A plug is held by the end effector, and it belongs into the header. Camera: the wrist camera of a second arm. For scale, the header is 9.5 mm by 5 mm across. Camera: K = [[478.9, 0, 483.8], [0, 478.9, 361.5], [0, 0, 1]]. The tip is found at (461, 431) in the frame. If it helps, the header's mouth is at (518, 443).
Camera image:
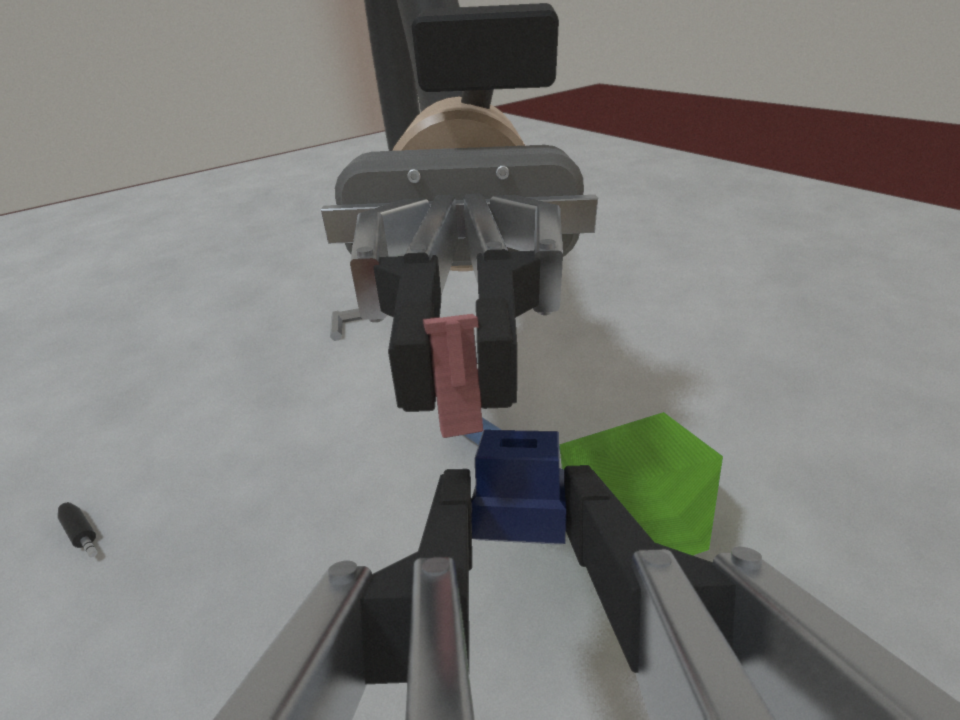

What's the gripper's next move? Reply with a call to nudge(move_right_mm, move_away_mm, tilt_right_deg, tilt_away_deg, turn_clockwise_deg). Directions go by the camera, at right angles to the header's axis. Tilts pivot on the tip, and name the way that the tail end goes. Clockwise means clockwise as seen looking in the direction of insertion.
nudge(13.4, 15.4, 2, 0, 21)
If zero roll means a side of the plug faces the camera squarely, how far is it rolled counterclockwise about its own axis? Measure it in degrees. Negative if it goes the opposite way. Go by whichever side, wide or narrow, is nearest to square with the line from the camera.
8
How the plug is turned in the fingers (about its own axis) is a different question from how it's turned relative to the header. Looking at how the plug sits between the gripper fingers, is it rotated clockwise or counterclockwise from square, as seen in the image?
Counterclockwise
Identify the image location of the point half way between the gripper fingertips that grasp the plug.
(455, 377)
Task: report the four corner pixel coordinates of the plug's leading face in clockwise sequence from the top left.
(440, 430), (479, 424), (483, 432), (442, 439)
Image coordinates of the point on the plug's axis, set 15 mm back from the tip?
(454, 366)
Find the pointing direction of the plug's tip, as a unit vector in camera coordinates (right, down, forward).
[0.08, 0.96, 0.28]
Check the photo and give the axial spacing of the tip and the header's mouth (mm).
11
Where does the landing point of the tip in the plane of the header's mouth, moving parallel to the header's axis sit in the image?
(464, 475)
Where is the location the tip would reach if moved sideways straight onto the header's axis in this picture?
(517, 403)
